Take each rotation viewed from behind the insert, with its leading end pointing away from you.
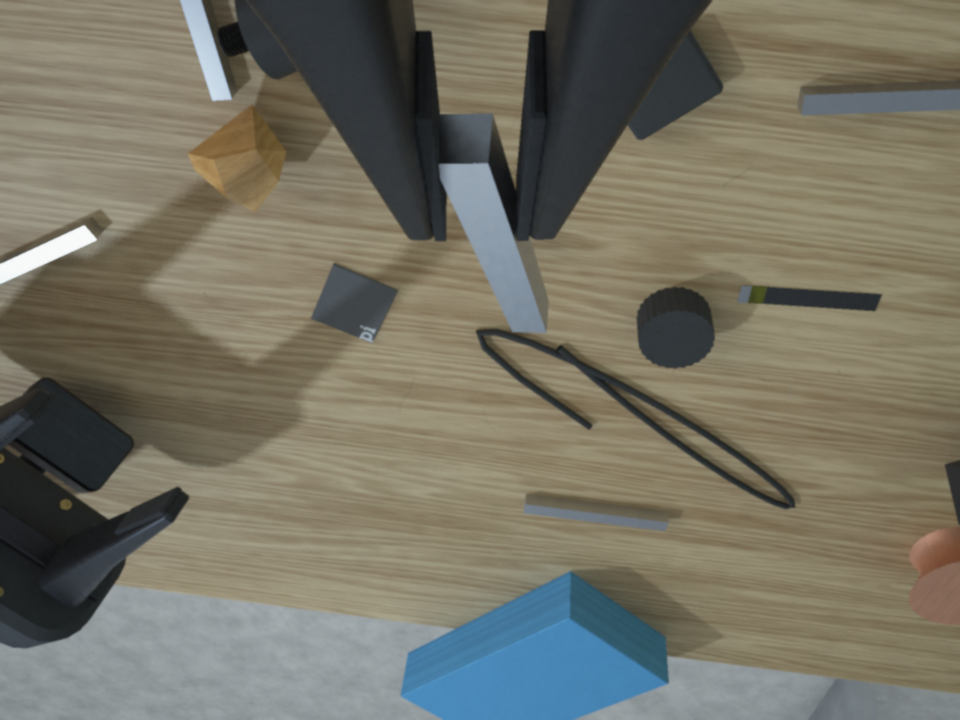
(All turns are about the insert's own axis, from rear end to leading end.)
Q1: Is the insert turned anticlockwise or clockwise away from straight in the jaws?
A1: clockwise
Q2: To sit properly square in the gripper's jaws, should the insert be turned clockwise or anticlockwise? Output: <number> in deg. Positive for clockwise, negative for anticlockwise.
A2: -6
